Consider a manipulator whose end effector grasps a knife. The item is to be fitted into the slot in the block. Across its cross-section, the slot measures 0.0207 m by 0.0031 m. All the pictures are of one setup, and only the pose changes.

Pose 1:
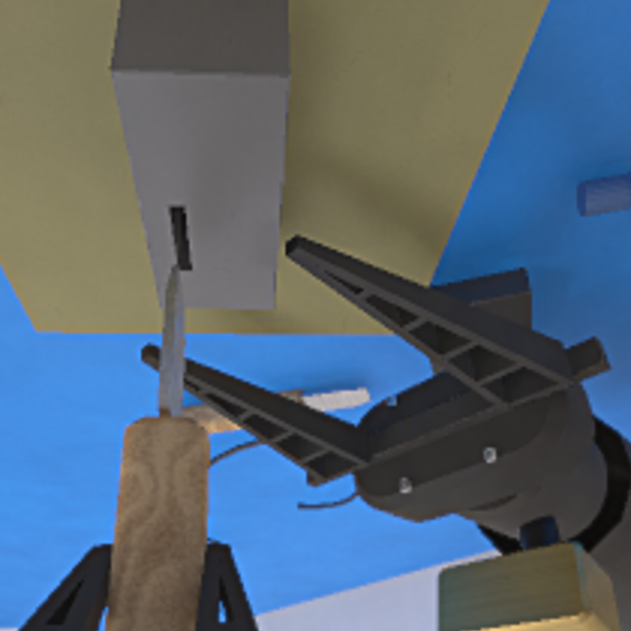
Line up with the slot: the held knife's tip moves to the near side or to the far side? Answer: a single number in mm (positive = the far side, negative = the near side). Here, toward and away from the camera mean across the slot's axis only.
0.0

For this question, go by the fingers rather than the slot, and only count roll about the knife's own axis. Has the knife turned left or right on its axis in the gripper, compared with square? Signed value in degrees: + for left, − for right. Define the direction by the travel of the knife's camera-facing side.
0

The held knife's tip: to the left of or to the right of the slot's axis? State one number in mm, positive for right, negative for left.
0.0
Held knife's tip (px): (178, 283)
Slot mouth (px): (181, 241)
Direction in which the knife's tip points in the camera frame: [-0.02, -0.89, 0.46]

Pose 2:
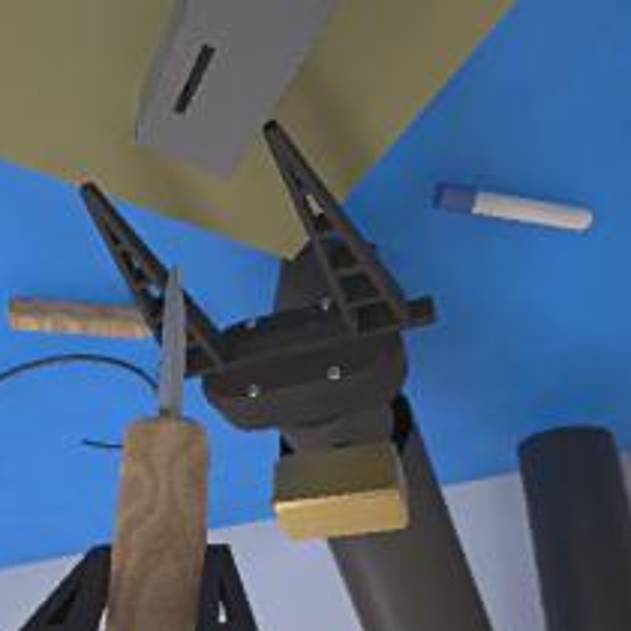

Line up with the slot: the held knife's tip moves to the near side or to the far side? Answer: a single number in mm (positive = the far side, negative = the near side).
-2.9

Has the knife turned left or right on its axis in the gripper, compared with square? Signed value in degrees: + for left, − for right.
0

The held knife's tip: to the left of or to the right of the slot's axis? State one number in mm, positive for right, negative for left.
1.0
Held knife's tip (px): (178, 283)
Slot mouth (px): (193, 81)
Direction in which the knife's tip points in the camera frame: [-0.02, -0.89, 0.46]

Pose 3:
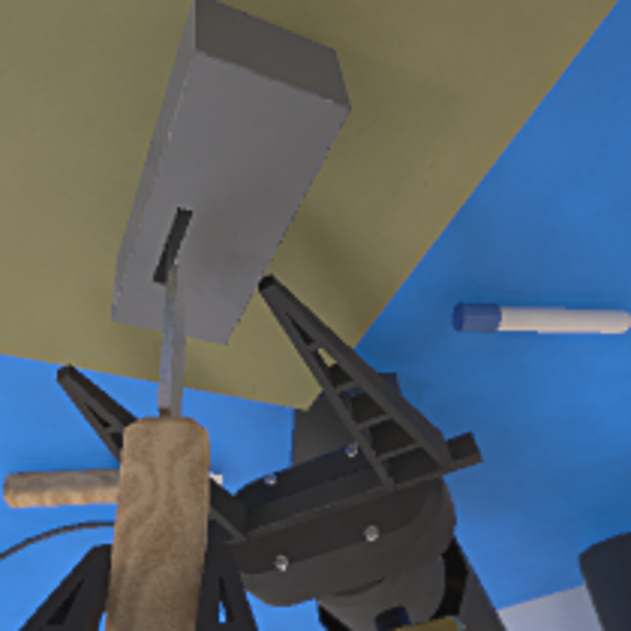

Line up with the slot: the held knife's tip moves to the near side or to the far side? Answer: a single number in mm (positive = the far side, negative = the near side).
-3.1

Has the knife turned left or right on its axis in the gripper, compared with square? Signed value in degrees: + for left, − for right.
0

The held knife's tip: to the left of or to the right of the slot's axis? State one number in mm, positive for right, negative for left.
1.6
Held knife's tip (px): (178, 283)
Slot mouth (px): (171, 249)
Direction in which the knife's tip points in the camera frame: [-0.02, -0.89, 0.46]
